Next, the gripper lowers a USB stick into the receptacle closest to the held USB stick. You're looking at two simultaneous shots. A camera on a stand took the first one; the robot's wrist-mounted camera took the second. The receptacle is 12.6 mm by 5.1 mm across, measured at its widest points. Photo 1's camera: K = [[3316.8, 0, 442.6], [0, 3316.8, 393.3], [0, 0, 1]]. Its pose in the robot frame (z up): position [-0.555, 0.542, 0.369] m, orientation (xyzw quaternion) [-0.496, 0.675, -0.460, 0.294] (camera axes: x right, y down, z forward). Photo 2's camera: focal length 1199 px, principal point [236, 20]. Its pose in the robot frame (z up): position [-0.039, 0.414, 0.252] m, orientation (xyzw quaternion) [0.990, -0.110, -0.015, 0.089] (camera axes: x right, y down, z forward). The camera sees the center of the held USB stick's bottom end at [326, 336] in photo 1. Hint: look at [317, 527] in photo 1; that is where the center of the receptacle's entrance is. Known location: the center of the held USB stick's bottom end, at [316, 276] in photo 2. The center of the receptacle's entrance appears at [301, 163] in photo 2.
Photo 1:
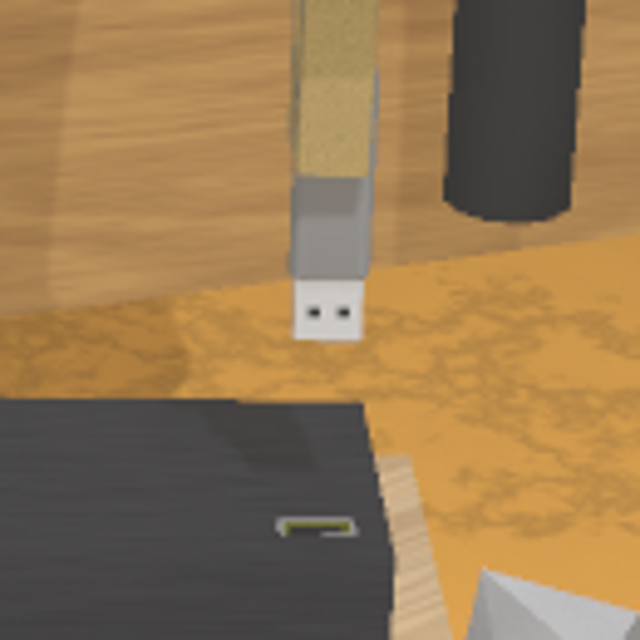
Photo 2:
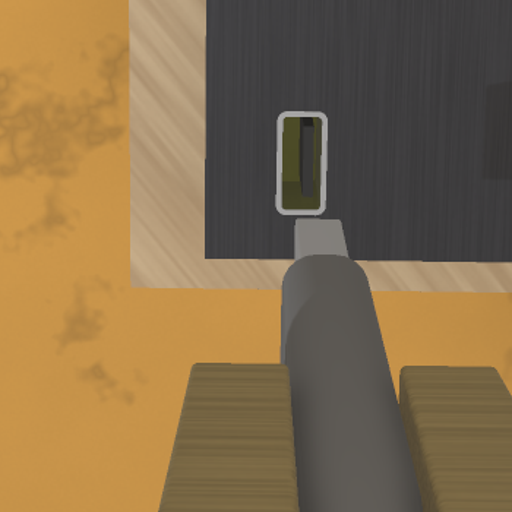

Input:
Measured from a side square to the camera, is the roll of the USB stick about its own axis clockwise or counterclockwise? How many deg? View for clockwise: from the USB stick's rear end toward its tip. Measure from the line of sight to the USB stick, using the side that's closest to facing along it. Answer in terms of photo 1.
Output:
Can't tell exactly from this view: probably between 16.0° clockwise and 18.0° counterclockwise. A closer look or another angle would help.
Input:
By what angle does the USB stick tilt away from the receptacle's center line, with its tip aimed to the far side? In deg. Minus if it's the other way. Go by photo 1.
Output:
0.2
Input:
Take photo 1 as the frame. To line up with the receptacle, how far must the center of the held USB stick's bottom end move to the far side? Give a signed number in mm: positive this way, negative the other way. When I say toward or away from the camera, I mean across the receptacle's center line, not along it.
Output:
0.2
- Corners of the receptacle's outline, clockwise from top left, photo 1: [281, 520], [350, 521], [352, 533], [283, 533]
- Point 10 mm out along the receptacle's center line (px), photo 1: [319, 477]
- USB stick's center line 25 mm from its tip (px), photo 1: [332, 204]
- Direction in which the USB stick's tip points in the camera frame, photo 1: [-0.06, 0.91, 0.41]
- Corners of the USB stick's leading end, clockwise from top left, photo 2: [295, 217], [341, 218], [337, 333], [292, 332]
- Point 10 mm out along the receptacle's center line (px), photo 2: [305, 188]
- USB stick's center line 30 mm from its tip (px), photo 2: [337, 431]
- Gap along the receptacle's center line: 37.8 mm
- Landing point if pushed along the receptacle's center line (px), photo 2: [300, 162]
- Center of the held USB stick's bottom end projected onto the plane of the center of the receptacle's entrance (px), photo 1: [316, 527]
